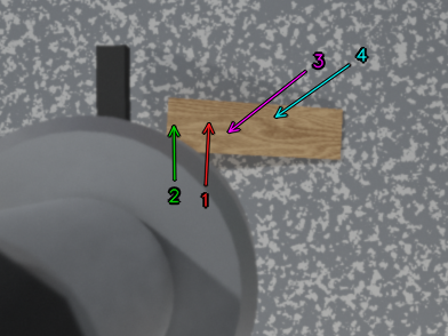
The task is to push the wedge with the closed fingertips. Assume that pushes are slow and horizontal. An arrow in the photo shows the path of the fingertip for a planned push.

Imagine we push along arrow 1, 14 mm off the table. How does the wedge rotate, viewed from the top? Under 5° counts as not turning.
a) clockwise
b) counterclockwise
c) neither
a

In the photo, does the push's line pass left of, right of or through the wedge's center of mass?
Left of it

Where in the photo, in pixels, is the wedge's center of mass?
[234, 128]
